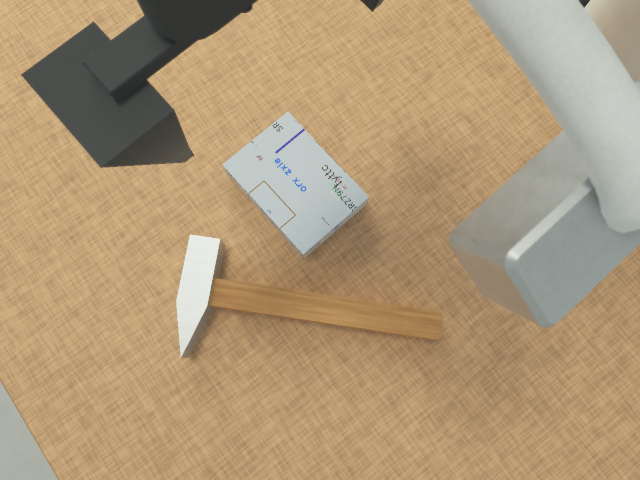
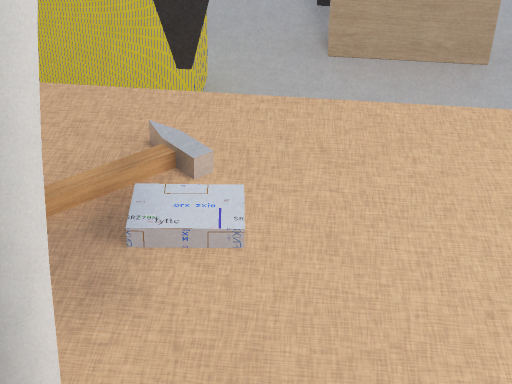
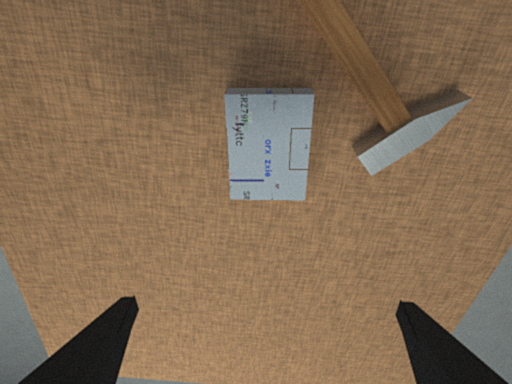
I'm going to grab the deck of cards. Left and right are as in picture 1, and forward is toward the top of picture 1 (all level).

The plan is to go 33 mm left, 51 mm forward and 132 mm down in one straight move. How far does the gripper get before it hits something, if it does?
All the way
